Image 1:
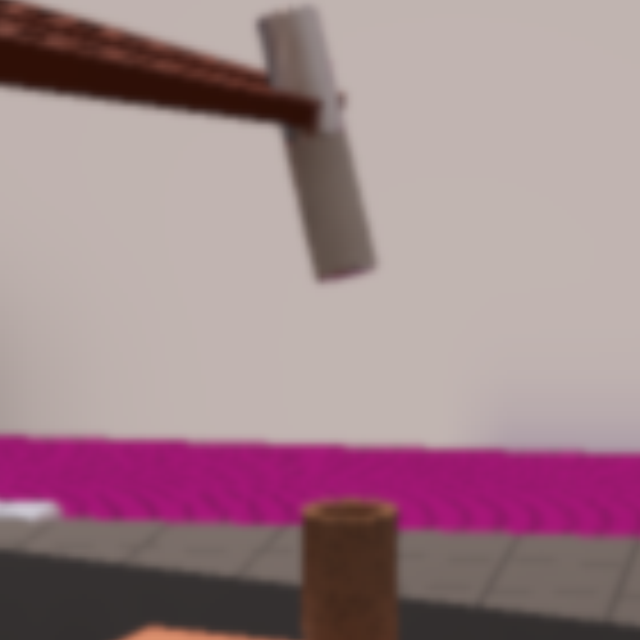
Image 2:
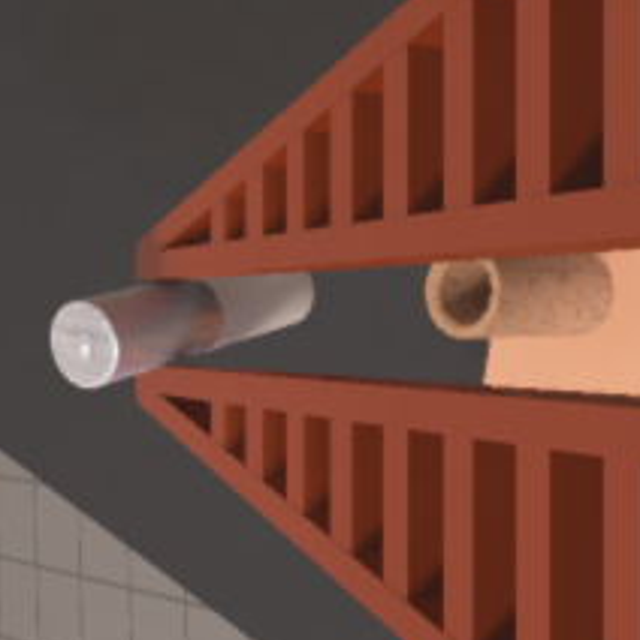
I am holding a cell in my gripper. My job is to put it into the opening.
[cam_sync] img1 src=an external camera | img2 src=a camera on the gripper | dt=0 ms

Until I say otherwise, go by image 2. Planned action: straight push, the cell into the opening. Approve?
Not yet. Tilt the cell's rear end 9 degrees up in the image and 16 degrees away from the camera, pivoting on its tip. Then guide it straight in.
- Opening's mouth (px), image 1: (349, 509)
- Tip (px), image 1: (347, 275)
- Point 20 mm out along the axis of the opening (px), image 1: (348, 389)
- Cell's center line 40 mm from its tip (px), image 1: (292, 37)
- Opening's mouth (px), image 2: (461, 290)
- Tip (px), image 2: (283, 288)
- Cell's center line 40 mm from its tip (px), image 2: (103, 339)
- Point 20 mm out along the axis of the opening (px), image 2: (375, 289)
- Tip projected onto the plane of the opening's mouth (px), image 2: (462, 291)
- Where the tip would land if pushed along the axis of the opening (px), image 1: (348, 509)
